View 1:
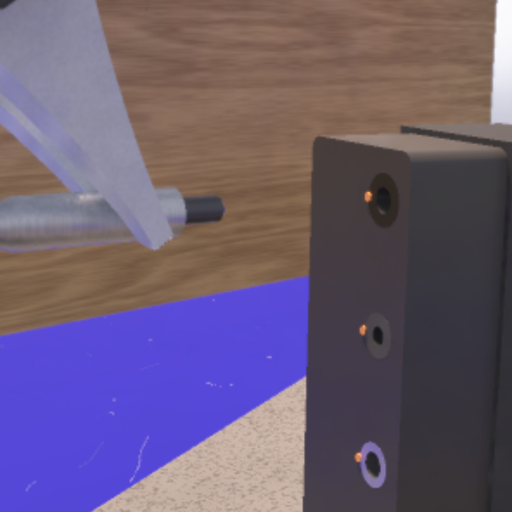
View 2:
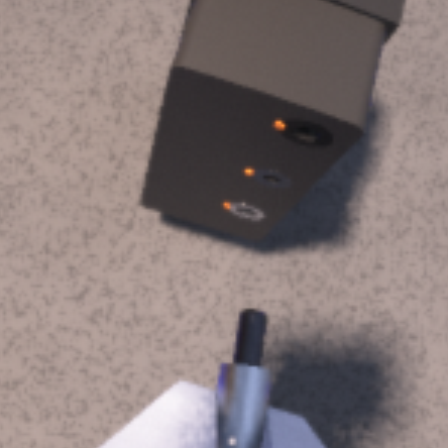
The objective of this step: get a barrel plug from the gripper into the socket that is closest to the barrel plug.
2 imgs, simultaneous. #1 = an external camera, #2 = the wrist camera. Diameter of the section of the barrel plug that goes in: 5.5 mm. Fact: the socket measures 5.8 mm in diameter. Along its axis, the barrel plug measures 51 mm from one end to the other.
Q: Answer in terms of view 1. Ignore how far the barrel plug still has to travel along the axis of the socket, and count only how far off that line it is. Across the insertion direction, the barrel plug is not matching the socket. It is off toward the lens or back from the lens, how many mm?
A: Back from the lens, 1 mm.

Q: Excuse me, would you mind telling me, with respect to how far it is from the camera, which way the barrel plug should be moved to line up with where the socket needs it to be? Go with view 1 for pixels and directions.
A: Nearer the camera

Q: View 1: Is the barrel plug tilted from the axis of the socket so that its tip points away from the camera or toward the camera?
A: Away

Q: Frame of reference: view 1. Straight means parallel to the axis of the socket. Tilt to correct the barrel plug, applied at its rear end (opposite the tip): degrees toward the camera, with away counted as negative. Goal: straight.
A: -7°

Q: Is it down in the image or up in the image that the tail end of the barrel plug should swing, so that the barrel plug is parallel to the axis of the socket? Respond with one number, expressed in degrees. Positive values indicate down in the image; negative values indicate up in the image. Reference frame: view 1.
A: -1
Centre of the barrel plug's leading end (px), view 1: [219, 208]
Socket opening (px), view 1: [383, 200]
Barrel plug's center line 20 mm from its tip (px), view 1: [131, 215]
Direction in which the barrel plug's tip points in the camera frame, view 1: [0.79, -0.12, 0.61]
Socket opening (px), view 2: [305, 133]
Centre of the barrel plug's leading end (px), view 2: [254, 311]
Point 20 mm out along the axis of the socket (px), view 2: [282, 221]
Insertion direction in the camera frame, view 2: [0.25, -0.96, 0.13]
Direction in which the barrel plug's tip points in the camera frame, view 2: [0.14, -0.98, 0.12]
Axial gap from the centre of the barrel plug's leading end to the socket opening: 3.9 cm
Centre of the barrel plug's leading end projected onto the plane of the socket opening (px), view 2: [301, 131]
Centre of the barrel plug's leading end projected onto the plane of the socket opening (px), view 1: [380, 199]

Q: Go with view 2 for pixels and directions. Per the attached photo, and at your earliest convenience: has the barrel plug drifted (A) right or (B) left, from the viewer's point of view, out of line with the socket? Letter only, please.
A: B
